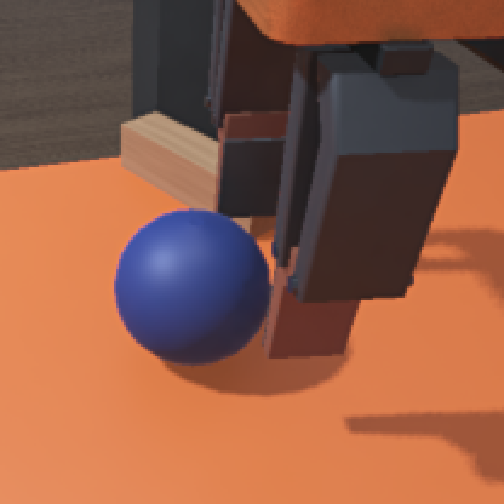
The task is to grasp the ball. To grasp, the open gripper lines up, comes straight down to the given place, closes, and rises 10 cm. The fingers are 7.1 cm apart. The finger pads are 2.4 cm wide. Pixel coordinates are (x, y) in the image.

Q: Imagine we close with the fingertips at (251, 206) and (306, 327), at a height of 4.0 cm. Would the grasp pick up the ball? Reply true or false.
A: false
